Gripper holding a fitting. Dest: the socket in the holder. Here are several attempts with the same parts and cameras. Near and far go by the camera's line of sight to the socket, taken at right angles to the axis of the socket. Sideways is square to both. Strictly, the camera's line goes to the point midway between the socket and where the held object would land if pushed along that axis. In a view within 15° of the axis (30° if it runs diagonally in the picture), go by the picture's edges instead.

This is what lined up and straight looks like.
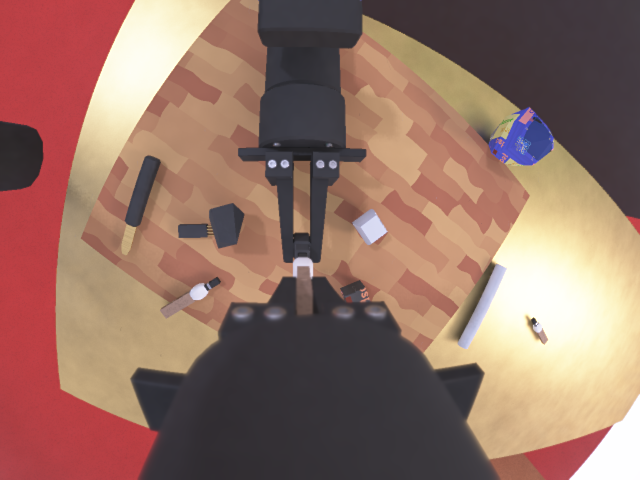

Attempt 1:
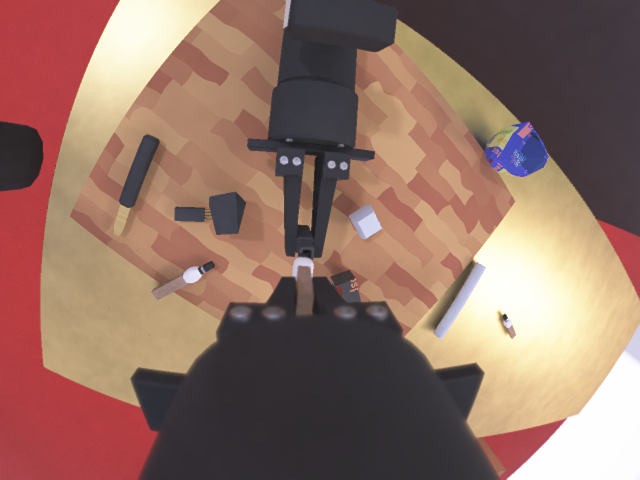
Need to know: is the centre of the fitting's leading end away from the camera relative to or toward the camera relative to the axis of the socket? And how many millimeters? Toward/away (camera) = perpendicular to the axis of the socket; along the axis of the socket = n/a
toward, 1.5 mm

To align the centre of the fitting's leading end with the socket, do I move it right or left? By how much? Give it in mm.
right, 3.3 mm

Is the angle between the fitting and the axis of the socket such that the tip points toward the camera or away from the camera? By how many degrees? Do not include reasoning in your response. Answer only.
away, 7°

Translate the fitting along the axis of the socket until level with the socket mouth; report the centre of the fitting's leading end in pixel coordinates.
(301, 253)

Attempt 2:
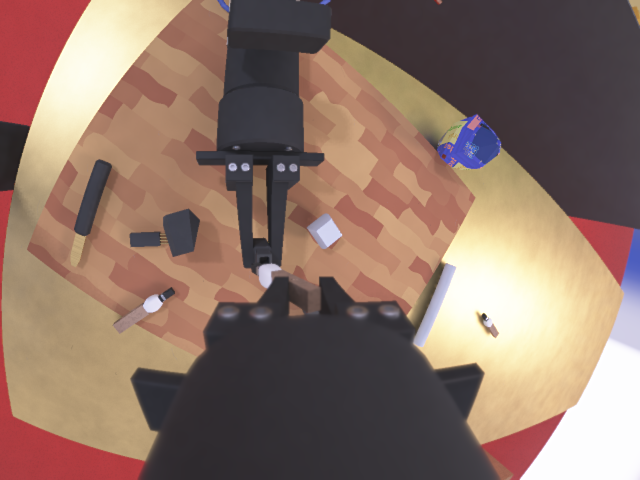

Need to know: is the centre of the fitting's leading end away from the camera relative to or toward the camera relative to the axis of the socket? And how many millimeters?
away, 1.1 mm

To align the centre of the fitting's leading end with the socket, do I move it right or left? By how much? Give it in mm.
right, 6.4 mm

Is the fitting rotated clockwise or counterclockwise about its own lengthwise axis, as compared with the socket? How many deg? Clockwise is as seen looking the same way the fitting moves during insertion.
counterclockwise, 1°

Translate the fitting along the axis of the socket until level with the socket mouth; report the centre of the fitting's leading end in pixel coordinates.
(255, 266)

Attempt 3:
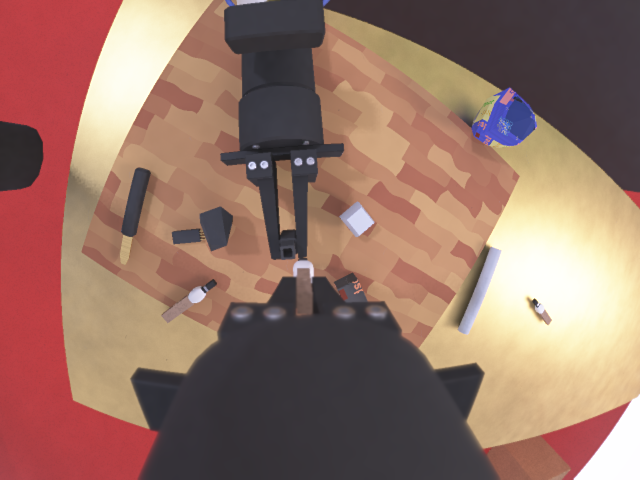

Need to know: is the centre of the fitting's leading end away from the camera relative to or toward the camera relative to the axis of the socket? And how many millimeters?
away, 3.4 mm

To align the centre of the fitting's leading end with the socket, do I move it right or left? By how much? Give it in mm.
left, 10.0 mm

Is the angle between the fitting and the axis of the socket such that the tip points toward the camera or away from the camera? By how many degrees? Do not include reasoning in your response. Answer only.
away, 3°

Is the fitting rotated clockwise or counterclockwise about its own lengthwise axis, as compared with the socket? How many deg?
clockwise, 3°

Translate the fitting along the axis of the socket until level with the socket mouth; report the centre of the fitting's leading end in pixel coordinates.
(302, 258)

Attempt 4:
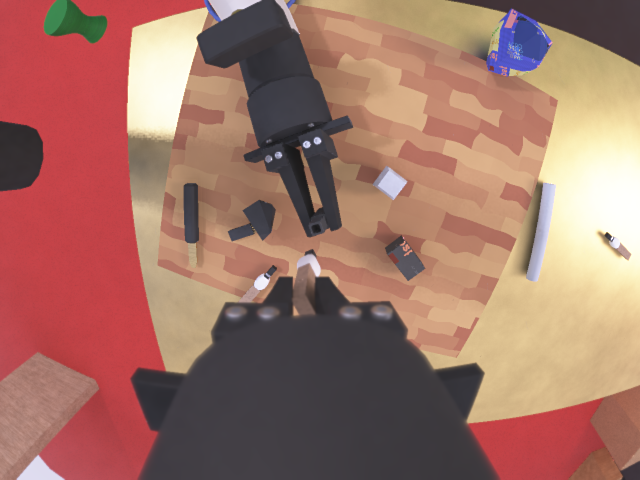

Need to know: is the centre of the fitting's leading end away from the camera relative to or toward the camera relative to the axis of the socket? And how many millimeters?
away, 5.7 mm

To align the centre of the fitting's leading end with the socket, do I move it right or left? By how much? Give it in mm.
left, 5.7 mm

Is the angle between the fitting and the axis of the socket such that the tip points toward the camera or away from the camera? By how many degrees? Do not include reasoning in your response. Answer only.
away, 7°

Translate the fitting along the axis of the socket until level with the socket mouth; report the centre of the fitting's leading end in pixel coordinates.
(319, 239)

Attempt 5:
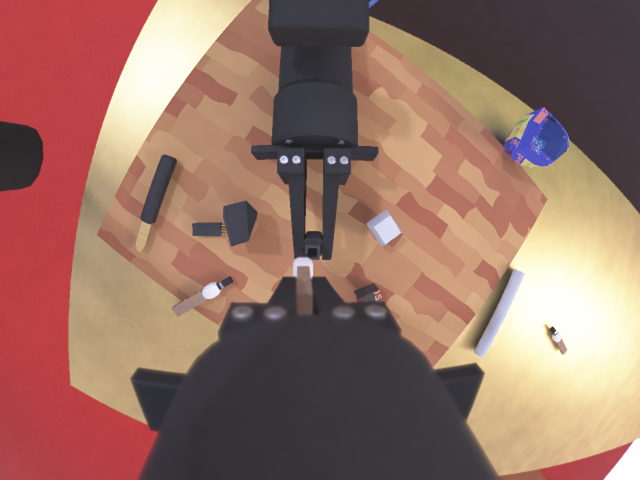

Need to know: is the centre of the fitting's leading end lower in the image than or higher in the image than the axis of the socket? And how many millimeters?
lower, 3.2 mm

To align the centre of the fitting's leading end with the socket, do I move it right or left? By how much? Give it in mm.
right, 6.3 mm

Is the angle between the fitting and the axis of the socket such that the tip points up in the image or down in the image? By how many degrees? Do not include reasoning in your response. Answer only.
up, 3°

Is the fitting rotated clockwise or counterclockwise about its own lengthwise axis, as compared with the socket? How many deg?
0°

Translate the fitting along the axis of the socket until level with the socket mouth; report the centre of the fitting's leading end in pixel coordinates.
(302, 257)

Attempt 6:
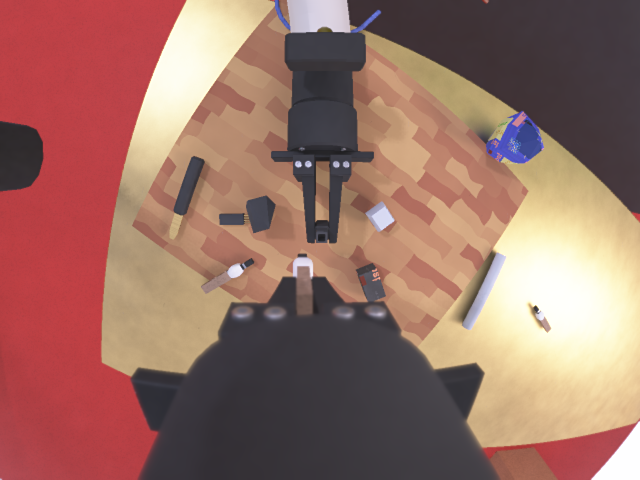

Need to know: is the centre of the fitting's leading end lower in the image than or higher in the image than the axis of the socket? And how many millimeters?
higher, 0.2 mm

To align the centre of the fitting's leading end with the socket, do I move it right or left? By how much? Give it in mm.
right, 11.5 mm

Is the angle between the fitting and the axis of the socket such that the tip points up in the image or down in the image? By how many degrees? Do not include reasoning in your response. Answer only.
0°

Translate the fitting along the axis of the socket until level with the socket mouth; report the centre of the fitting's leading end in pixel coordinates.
(307, 237)
